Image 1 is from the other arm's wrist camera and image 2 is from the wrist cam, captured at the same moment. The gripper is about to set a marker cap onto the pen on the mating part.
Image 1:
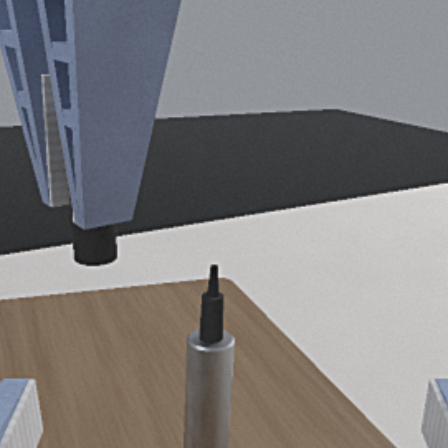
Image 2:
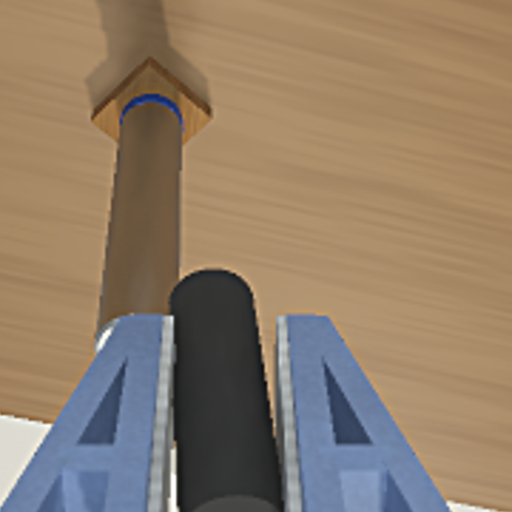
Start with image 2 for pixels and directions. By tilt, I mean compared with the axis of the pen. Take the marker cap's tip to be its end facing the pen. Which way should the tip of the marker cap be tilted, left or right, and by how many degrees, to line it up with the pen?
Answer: Right, 2 degrees
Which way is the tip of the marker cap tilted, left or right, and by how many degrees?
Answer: Left, 2 degrees
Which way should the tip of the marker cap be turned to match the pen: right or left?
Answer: Right
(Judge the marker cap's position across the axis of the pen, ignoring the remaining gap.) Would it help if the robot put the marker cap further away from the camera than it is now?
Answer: Yes
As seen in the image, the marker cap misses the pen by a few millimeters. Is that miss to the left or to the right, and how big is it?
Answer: To the right, 10.1 mm
